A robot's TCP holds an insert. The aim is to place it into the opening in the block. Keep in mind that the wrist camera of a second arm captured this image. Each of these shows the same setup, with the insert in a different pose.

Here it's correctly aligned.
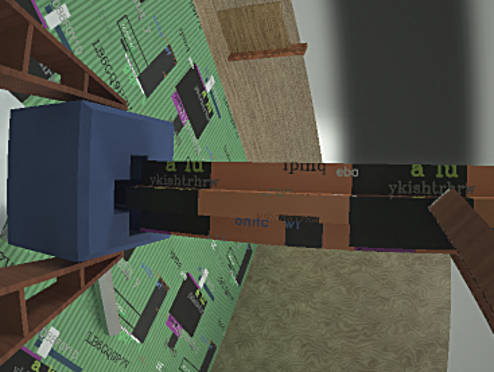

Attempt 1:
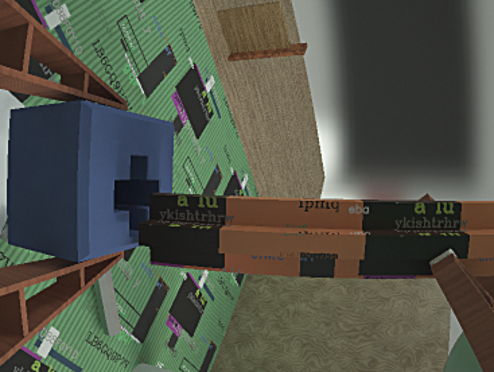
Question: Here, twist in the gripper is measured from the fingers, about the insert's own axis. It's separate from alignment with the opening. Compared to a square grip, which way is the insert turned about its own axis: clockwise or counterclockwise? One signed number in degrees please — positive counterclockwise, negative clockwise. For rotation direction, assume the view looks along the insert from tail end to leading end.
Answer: -27
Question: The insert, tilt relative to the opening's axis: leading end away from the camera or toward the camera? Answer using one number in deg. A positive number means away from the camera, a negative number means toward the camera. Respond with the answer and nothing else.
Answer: -10
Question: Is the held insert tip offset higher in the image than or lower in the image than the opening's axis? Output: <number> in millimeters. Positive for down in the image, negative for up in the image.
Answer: 8.5
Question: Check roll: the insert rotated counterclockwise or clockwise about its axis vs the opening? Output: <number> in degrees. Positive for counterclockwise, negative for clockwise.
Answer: 2
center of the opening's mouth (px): (139, 195)
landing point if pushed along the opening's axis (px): (138, 226)
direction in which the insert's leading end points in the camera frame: [-0.97, -0.02, 0.23]

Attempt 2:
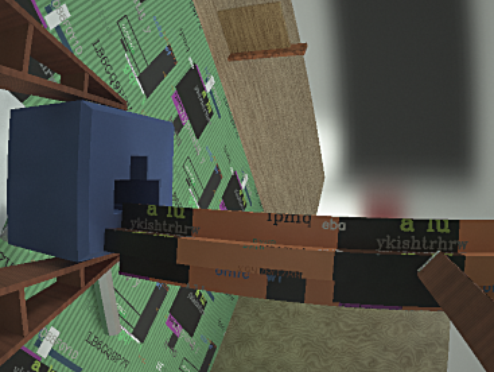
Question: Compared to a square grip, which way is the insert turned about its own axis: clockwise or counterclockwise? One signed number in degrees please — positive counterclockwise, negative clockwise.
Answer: -6
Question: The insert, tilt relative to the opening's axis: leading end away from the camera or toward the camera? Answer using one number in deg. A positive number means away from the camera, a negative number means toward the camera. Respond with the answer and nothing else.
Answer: -1
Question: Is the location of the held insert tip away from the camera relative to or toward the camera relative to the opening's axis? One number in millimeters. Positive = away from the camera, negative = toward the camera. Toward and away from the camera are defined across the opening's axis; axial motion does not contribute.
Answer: -4.2
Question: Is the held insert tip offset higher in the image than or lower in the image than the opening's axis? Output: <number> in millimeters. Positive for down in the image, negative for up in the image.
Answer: 11.9
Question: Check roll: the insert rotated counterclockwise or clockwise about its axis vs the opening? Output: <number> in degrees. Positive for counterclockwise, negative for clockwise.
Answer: -6
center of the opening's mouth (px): (139, 195)
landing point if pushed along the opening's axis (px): (125, 238)
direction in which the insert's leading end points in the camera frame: [-0.93, -0.02, 0.37]

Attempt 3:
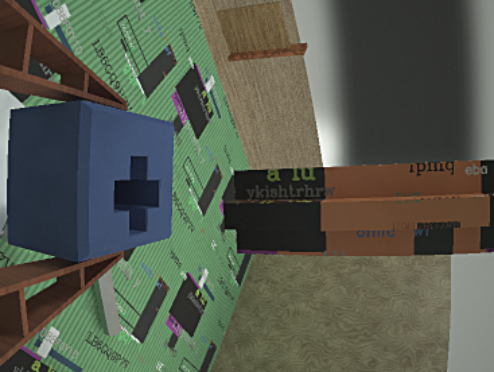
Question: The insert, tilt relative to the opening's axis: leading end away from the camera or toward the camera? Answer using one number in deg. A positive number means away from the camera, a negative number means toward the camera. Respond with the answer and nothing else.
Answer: 1
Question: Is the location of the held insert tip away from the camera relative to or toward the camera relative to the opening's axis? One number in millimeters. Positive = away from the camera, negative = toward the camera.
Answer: -2.9
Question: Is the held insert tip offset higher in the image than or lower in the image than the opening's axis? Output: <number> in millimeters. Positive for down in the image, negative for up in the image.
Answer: 2.2
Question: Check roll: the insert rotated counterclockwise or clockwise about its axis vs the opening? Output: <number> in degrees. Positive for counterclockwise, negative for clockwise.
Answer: 2
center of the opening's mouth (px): (139, 195)
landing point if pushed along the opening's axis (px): (132, 202)
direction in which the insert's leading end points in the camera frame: [-0.91, 0.04, 0.40]

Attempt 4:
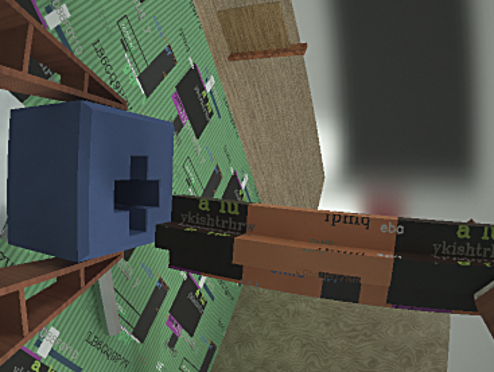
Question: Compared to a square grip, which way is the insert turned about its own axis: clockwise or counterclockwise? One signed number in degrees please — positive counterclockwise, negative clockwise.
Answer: -21
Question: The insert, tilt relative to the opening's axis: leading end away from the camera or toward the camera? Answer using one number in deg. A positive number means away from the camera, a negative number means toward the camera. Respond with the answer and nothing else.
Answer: 2
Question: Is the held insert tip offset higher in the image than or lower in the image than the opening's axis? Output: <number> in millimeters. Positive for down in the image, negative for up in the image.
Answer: 8.6
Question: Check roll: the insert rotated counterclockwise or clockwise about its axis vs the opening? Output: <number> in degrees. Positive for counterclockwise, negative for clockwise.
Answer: 0
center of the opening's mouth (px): (139, 195)
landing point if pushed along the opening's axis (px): (137, 226)
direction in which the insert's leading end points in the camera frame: [-0.90, -0.06, 0.43]

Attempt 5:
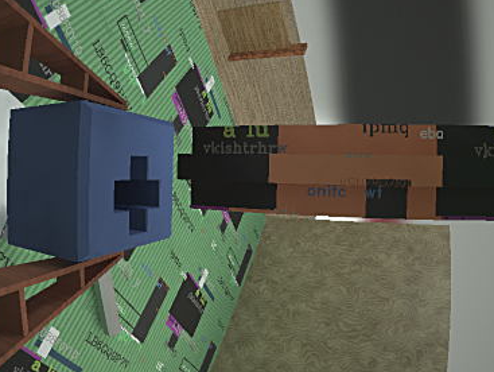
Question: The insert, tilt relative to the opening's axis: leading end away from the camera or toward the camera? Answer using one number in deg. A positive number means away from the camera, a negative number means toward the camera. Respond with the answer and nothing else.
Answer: 0
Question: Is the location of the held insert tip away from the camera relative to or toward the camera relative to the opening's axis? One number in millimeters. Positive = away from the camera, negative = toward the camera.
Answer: -5.5
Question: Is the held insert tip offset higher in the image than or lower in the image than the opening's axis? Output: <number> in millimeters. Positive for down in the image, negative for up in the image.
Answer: -7.5
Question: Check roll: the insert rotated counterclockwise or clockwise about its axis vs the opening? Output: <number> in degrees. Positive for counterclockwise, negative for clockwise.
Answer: -1
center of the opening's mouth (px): (139, 195)
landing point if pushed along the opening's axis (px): (128, 166)
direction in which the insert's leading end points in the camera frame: [-0.92, -0.01, 0.39]

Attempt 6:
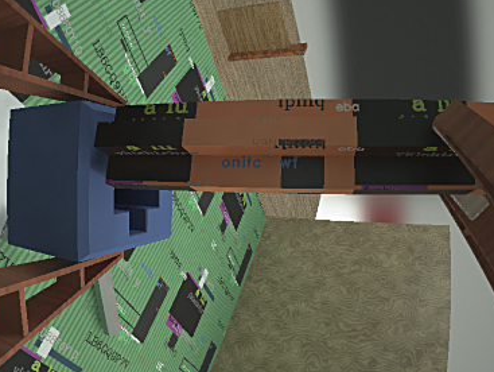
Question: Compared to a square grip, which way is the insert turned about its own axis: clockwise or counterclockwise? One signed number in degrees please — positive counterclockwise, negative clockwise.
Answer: 0
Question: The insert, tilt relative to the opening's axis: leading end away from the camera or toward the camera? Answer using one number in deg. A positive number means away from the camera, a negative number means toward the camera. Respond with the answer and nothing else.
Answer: -8
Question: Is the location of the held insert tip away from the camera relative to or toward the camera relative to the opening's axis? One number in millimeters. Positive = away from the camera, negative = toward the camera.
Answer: -14.8
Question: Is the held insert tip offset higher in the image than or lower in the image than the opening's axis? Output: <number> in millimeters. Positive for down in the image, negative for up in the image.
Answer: -11.9
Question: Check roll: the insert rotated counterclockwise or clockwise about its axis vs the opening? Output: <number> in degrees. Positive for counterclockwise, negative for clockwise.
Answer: -13
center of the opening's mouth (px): (139, 195)
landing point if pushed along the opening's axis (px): (105, 147)
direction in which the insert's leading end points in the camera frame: [-0.97, -0.01, 0.25]

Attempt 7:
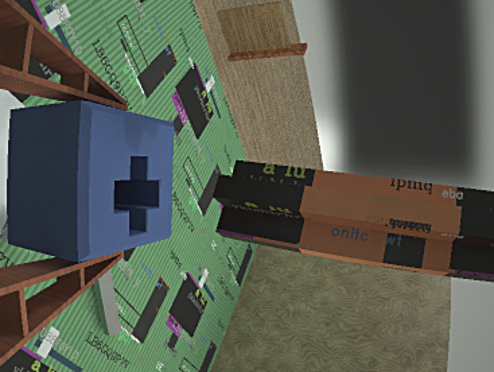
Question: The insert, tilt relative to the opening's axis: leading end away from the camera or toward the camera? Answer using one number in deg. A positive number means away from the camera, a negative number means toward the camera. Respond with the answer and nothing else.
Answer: 3
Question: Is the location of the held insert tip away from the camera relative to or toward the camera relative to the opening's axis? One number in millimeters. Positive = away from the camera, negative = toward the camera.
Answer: 2.3
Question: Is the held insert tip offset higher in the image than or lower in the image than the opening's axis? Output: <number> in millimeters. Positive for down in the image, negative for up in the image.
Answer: -0.5
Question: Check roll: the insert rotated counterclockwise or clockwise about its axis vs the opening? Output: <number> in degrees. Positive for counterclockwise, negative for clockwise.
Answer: -22
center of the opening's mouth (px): (139, 195)
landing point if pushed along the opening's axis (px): (144, 193)
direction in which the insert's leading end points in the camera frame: [-0.89, -0.11, 0.44]
